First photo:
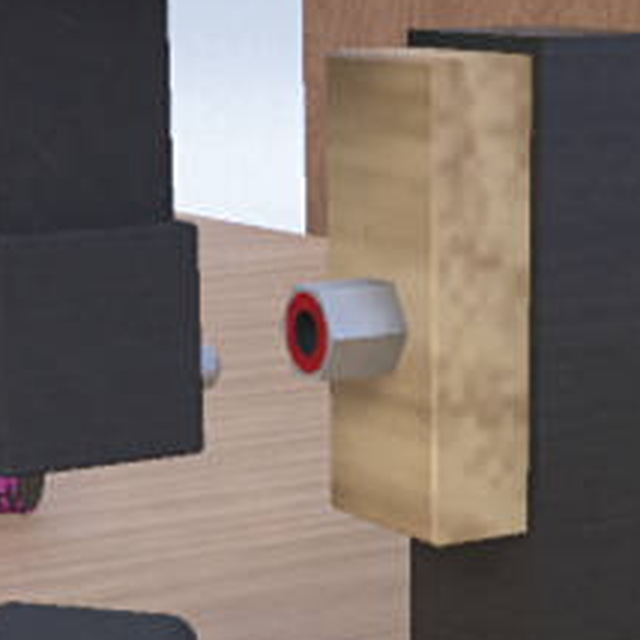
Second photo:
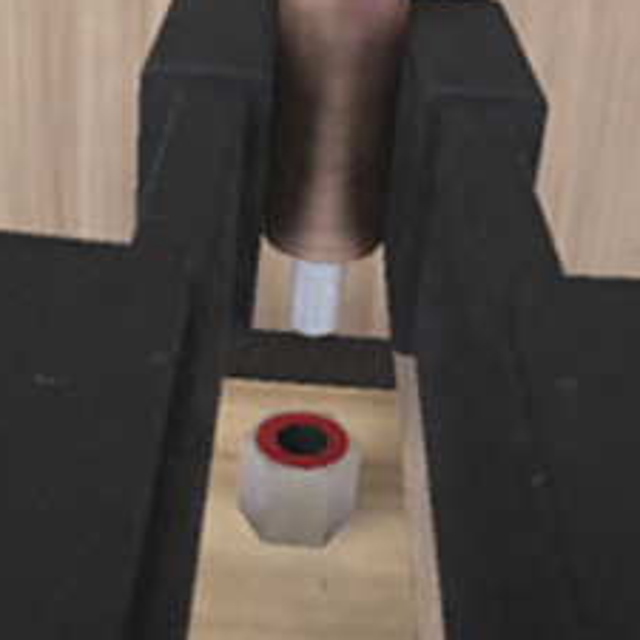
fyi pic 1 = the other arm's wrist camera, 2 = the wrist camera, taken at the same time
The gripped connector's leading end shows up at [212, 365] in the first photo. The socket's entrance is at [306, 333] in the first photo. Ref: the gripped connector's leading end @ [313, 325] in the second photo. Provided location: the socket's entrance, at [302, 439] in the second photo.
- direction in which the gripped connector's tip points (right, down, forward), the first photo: [0.84, -0.16, 0.53]
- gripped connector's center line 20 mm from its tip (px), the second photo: [330, 153]

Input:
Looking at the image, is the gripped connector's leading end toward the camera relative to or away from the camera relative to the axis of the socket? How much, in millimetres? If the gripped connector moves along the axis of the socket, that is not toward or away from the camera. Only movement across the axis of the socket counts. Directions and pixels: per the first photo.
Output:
0.6 mm away
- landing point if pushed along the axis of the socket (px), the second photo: [303, 424]
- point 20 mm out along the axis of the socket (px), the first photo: [161, 348]

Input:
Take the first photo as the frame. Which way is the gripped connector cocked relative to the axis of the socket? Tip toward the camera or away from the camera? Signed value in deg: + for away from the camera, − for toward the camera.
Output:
0.0

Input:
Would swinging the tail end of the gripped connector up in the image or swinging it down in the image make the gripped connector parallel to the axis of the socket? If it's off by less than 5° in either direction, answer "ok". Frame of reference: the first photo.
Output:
ok

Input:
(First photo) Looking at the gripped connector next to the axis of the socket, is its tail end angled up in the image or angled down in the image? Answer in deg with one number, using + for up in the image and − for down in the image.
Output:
0.0
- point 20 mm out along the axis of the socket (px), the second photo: [317, 283]
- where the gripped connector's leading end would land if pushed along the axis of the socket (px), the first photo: [306, 355]
